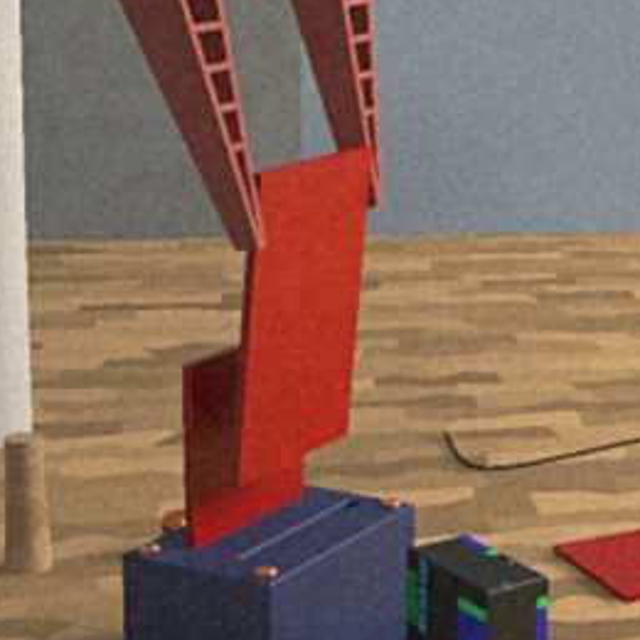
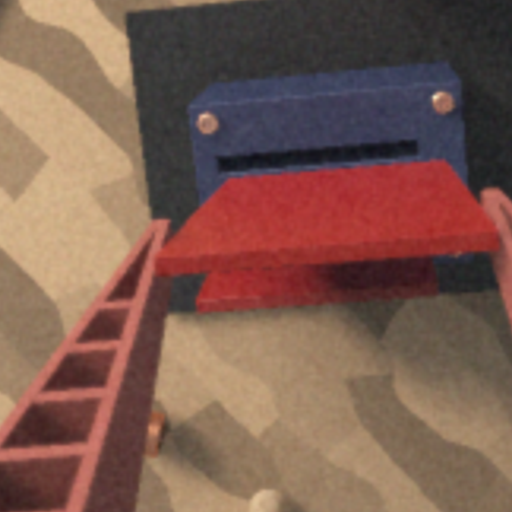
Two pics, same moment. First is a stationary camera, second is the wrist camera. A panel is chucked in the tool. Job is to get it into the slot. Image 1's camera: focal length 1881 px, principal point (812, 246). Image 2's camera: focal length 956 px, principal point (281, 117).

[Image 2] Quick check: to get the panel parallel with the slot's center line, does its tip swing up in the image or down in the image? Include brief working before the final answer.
Tip at (336, 175)
50 mm back along its center line: (331, 207)
If it were straight, that would be at (331, 232)
The difference has a component of 24.0 px up in the image
At about 4.64 px/mm, that's 24.0 / 4.64 = 5.2 mm
Its rear end leans asin(5.2 / 50) = 6° that way, so its tip points down in the image
Final answer: Up
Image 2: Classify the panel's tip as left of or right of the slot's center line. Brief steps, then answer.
Tip at (336, 175), slot at (317, 157)
Gap along the axis ≈ 24.9 mm
Pushed straight in, it lands at (338, 155)
Its miss has a component of 21.0 px right
Scale that way ≈ 3.49 px/mm
Offset = 21.0 / 3.49 = 6.0 mm
Final answer: Right
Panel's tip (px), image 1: (291, 458)
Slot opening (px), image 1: (302, 528)
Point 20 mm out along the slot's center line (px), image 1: (302, 468)
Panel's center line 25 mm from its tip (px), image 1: (297, 382)
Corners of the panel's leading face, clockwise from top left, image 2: (229, 178), (445, 159), (446, 172), (230, 190)
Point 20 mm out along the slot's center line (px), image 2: (314, 174)
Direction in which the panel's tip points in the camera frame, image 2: [0.08, -0.07, 0.99]
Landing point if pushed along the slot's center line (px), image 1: (291, 535)
